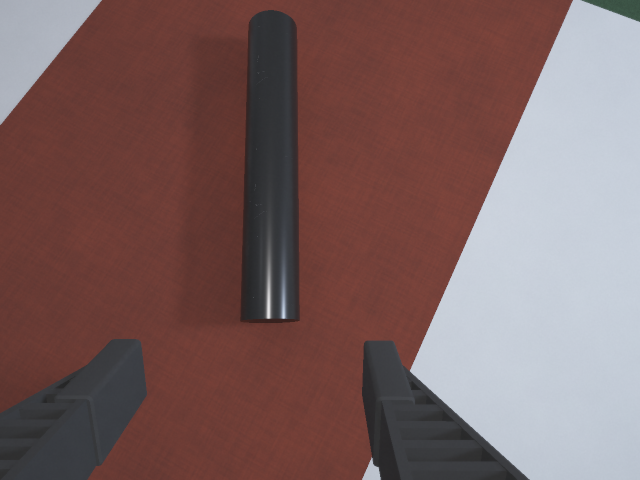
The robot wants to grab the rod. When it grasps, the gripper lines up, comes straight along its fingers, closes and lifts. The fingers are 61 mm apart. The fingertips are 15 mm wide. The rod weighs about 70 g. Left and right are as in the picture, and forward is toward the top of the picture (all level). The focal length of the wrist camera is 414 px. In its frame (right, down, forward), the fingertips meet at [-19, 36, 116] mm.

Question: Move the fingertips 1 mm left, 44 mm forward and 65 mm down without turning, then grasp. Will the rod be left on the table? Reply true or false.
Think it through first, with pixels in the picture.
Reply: Open fingertips: [210, 263] and [343, 263]
Their height above the table: 9 mm
Way in: clear.
The fingers overlap it by 24 mm from their tips.
Width at the pads: 25 mm
Once gripped, the pads press on it head-on.
Weight: about 70 g
Center of mass: [271, 160]
The pads can hold that.
Answer: false
